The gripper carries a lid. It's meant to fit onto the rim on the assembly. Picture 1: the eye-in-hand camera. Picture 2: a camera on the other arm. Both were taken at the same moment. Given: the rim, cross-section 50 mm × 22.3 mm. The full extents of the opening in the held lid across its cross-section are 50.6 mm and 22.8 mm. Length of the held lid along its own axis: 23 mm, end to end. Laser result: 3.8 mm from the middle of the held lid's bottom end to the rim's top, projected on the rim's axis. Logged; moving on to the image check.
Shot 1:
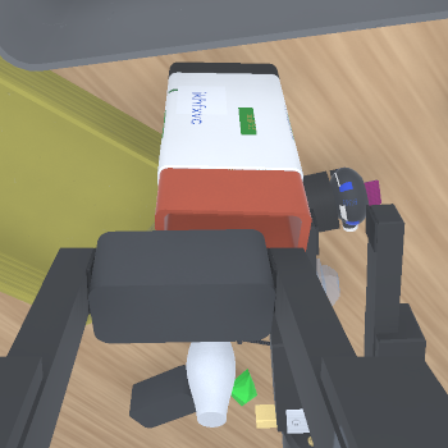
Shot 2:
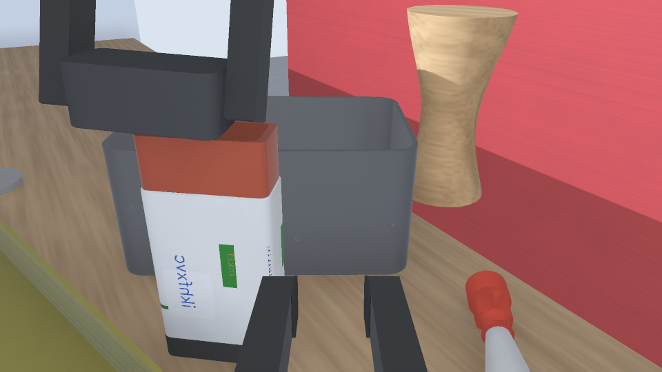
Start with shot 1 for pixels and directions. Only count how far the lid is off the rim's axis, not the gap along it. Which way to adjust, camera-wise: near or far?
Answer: Near.
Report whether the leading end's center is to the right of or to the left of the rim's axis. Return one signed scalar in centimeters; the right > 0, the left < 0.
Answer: -1.7
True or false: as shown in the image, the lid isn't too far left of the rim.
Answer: False
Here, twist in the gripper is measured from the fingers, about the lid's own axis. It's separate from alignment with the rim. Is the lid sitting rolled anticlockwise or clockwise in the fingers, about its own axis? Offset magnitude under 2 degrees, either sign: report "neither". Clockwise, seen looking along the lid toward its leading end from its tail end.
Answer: neither
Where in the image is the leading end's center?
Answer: (181, 258)
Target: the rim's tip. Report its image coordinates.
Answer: (231, 236)
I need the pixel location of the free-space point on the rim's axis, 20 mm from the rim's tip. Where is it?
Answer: (234, 284)
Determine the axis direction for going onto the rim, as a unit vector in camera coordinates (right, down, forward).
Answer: [0.03, -0.57, 0.82]
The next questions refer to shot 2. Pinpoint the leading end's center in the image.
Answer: (156, 122)
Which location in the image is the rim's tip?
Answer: (206, 128)
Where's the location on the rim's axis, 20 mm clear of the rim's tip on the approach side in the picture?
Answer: (201, 76)
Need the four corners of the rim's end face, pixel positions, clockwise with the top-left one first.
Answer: (129, 135), (156, 116), (278, 123), (264, 143)
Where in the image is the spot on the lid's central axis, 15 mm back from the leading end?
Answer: (152, 82)
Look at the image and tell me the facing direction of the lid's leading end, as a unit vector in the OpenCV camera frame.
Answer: [-0.06, 0.90, 0.43]
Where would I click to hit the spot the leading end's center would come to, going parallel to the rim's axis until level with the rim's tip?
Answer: (157, 132)
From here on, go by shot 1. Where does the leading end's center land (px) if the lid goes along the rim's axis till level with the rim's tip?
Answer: (181, 250)
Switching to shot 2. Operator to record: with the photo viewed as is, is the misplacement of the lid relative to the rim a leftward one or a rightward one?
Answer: Leftward
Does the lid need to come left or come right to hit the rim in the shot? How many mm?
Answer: Right, 18 mm
